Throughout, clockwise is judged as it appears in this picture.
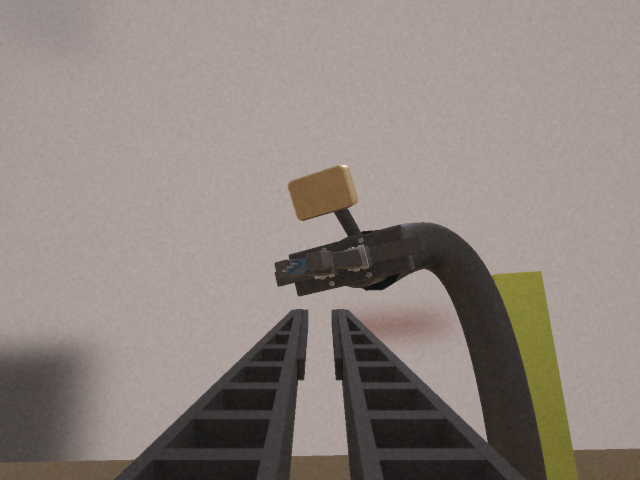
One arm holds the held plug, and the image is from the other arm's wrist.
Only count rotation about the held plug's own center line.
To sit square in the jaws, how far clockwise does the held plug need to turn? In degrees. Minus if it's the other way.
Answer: 20
